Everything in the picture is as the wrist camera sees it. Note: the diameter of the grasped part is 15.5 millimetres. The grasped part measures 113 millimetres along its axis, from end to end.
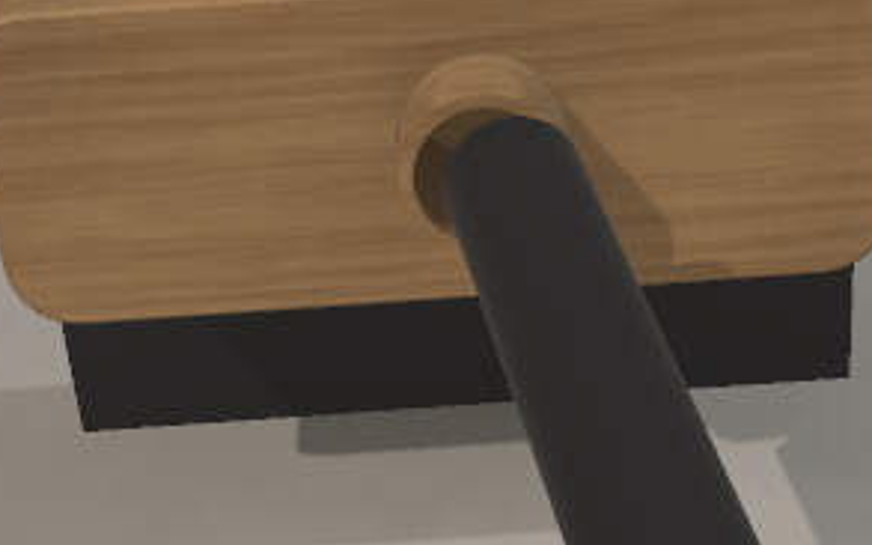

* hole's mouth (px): (486, 177)
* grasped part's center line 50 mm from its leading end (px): (612, 427)
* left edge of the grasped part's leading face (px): (443, 193)
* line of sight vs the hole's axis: 24 degrees
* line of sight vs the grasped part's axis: 28 degrees
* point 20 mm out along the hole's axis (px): (492, 257)
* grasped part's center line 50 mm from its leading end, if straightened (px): (536, 415)
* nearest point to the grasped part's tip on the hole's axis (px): (488, 207)
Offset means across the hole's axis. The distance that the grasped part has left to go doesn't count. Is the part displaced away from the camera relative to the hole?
No
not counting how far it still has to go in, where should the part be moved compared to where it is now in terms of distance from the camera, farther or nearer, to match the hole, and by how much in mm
farther, 2.7 mm
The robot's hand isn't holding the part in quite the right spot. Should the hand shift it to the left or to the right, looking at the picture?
It should shift it to the left.
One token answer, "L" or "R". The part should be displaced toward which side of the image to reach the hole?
L
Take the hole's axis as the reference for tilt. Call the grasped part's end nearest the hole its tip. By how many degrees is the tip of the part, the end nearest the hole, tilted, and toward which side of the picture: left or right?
8° to the left
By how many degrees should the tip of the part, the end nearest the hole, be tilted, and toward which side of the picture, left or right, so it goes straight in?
8° to the right
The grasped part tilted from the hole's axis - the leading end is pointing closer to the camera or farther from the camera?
closer
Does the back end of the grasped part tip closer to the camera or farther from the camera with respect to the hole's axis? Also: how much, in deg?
farther, 3 degrees
